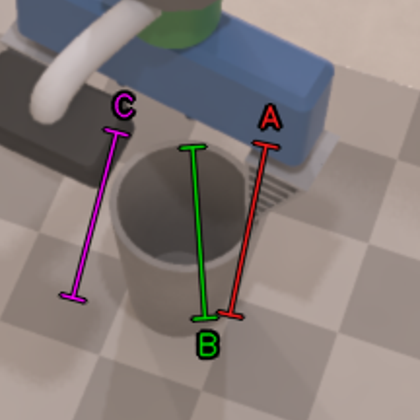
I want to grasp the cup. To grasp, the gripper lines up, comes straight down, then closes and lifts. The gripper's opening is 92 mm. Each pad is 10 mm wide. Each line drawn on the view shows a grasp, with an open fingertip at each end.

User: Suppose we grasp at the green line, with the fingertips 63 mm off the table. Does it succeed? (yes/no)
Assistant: yes
